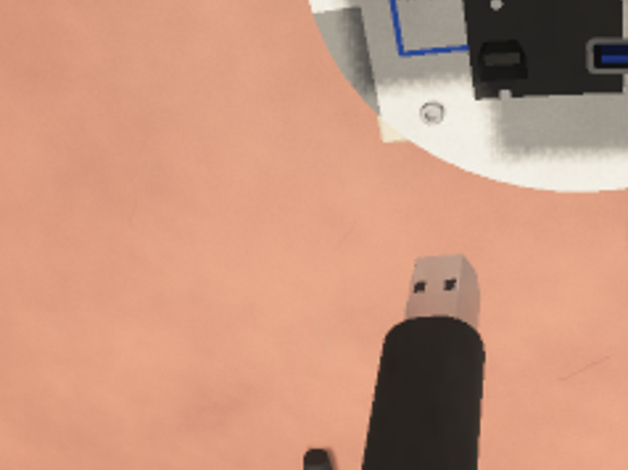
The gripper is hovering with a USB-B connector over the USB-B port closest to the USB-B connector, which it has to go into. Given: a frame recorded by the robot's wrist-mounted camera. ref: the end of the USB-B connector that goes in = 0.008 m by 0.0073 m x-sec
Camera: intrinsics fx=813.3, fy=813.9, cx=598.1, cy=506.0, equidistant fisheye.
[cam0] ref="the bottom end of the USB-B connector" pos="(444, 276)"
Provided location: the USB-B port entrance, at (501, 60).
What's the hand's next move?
Tilt the USB-B connector's tail end 2.9° to the left and 3.7° toward the viewer, pivoting on its tip. Shift the USB-B connector 0.6 mm to the right and 3.7 mm toward the viewer. Then push it straight in.

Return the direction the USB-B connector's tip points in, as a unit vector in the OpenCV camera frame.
[-0.03, -0.84, 0.54]

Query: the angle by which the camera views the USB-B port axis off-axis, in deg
22.3°

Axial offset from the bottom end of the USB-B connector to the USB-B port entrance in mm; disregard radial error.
62.3 mm

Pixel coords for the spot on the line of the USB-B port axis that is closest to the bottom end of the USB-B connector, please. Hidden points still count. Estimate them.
(455, 254)

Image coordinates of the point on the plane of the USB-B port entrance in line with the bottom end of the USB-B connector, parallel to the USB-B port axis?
(493, 77)

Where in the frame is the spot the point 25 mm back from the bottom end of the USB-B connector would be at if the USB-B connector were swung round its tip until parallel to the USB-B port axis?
(413, 427)
